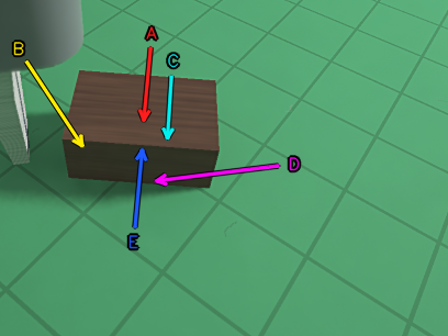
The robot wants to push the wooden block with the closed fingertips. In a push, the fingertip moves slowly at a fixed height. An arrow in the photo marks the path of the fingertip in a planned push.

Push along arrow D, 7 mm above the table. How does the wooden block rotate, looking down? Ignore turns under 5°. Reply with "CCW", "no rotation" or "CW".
CW
